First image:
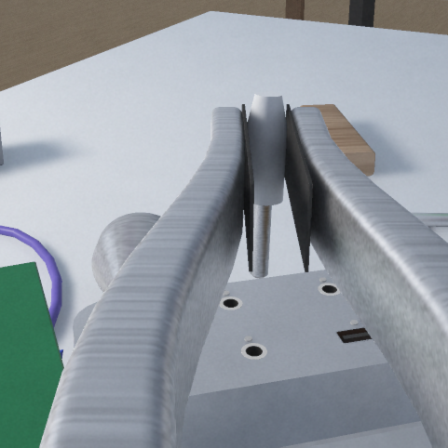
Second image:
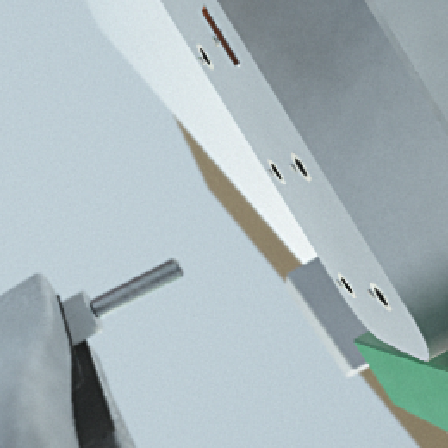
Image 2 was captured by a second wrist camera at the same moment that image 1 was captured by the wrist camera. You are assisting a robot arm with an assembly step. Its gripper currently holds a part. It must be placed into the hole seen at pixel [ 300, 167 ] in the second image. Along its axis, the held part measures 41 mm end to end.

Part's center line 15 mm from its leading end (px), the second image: (107, 303)
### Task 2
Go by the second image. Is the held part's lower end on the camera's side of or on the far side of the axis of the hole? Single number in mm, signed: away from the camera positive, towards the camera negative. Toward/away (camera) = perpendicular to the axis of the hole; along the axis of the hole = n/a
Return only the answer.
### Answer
-11
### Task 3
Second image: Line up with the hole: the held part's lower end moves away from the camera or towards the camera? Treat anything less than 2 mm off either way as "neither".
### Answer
Away
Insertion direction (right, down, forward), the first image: [0.01, 0.94, 0.33]
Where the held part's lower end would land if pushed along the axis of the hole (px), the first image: (256, 383)
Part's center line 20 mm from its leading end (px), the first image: (263, 189)
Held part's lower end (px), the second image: (180, 266)
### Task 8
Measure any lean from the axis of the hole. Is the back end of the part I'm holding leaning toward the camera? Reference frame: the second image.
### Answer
No.
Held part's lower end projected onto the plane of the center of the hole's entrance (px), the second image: (326, 178)
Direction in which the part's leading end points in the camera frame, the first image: [-0.03, 0.97, 0.23]
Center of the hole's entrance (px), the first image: (254, 351)
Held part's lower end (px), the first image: (258, 275)
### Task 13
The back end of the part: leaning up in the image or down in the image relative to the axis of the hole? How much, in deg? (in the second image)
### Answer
4° up
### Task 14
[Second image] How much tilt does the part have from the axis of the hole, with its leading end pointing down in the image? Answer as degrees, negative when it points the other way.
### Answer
+4
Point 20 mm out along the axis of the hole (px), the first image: (255, 281)
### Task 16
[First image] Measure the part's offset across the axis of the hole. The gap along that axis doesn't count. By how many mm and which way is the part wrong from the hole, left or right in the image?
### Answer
1 mm right
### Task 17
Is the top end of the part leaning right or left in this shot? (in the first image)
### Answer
Right.
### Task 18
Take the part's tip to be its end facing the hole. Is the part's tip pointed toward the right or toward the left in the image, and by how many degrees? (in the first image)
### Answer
Toward the left, 2°
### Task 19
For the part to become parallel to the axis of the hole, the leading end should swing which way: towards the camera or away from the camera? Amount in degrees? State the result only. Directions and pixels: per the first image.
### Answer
6° away
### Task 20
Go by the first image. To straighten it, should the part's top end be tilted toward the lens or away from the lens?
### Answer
Toward the lens, 6 degrees.
